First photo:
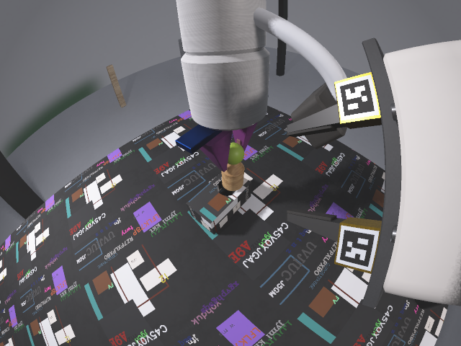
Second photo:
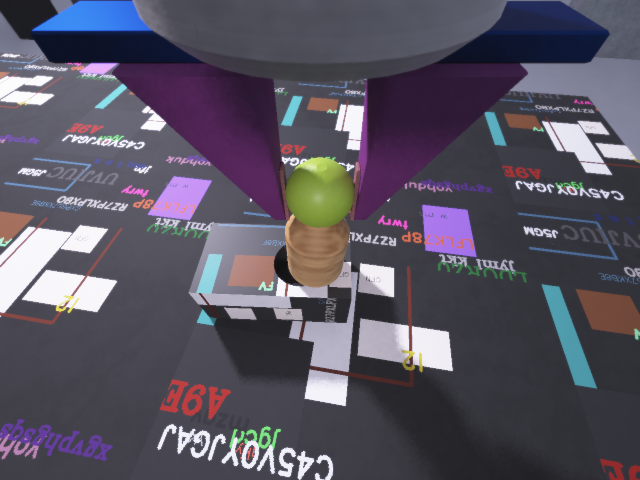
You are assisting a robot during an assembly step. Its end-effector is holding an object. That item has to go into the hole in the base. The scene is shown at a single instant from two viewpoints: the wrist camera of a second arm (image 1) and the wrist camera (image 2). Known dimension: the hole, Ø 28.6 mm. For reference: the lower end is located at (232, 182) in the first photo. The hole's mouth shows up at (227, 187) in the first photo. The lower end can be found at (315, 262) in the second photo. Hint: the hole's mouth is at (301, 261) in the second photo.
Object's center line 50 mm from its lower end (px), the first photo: (233, 154)
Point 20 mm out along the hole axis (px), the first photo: (226, 177)
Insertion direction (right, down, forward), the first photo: [0.05, 0.67, 0.74]
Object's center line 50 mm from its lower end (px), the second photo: (319, 195)
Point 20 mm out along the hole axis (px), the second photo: (298, 239)
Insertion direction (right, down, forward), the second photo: [0.00, 0.59, 0.81]
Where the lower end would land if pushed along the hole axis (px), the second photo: (315, 265)
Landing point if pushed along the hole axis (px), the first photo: (232, 184)
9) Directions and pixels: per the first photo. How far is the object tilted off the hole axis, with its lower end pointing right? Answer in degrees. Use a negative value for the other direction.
-3
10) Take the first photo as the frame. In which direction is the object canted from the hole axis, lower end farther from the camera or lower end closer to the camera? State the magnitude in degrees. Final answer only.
Closer, 1°
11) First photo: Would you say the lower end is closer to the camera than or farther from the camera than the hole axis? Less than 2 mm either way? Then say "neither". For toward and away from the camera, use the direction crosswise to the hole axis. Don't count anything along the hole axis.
Farther
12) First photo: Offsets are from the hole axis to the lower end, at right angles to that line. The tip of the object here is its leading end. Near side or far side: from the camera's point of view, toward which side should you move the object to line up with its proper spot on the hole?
Near side
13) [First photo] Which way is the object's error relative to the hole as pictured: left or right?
Right
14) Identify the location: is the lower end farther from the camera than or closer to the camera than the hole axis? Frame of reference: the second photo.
Closer
